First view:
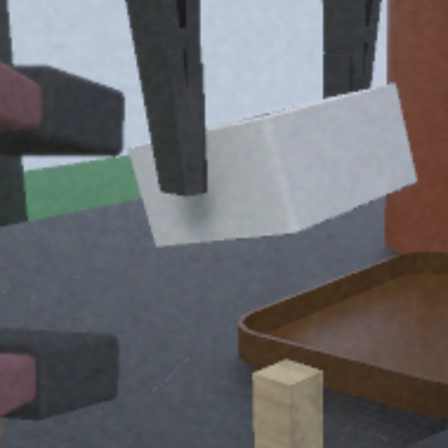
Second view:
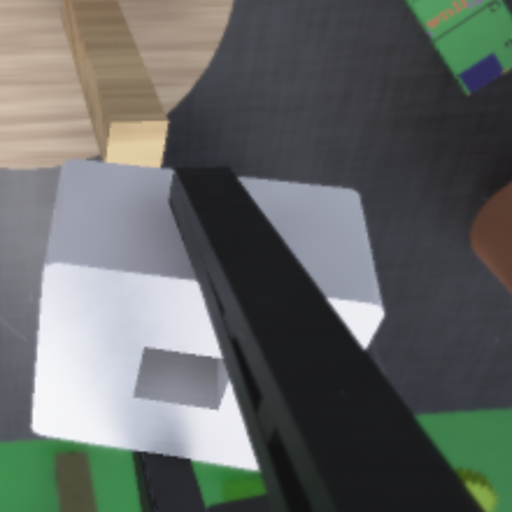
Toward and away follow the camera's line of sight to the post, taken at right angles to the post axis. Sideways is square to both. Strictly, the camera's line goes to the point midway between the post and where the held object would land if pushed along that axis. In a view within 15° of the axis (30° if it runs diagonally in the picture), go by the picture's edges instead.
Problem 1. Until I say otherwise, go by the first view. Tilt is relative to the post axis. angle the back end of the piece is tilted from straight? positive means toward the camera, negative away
-4°
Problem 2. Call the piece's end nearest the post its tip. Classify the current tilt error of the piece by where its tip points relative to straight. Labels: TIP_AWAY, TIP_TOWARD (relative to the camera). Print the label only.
TIP_TOWARD
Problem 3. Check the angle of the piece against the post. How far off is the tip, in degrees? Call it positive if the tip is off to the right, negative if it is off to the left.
+14°
